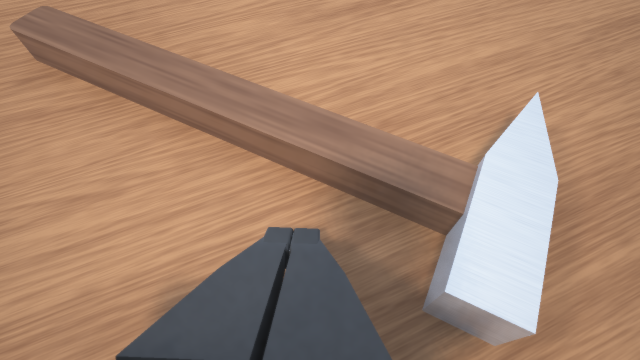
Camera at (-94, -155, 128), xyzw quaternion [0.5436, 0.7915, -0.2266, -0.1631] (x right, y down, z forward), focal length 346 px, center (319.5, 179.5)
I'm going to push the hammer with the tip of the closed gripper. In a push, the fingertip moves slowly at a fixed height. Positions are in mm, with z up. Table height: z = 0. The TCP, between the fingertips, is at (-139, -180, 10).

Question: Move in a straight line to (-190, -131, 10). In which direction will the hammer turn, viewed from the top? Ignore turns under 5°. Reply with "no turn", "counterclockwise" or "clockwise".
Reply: clockwise
